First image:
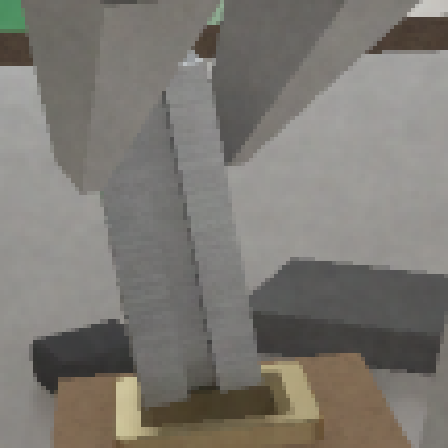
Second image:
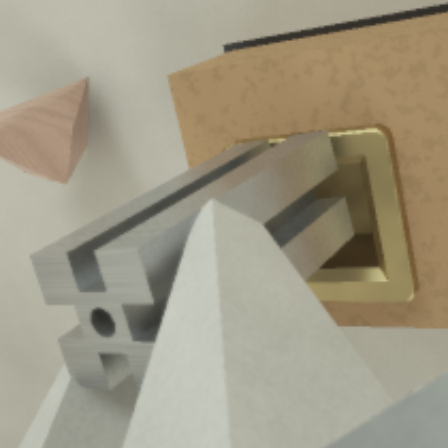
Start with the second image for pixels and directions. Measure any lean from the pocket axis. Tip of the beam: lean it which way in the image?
Left
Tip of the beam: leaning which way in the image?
Right
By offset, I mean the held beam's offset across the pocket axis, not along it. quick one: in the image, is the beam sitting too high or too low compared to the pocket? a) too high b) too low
a
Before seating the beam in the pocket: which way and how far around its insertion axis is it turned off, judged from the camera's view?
counterclockwise 4°
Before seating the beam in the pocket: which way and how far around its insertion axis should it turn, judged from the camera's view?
clockwise 4°
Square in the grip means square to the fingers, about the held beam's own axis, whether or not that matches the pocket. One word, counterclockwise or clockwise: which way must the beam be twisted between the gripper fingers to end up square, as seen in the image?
counterclockwise
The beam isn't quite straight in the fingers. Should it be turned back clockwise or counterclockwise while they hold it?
It should be turned back counterclockwise, 31 degrees.
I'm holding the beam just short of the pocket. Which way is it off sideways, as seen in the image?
Left.
